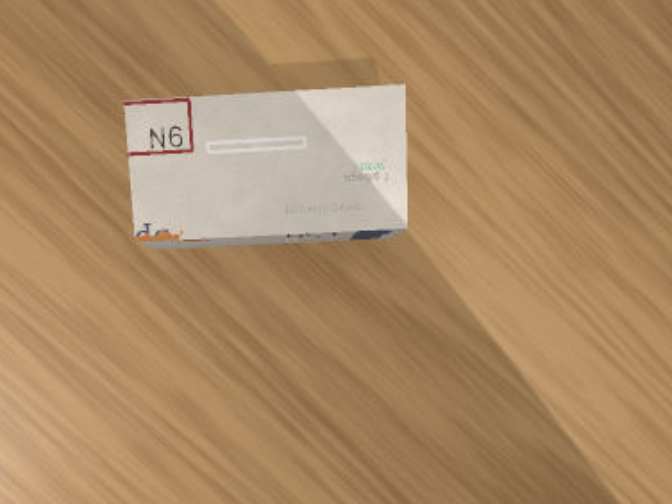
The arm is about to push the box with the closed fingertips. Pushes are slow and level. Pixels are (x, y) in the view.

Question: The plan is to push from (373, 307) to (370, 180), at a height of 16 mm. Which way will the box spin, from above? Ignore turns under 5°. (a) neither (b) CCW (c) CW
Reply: b
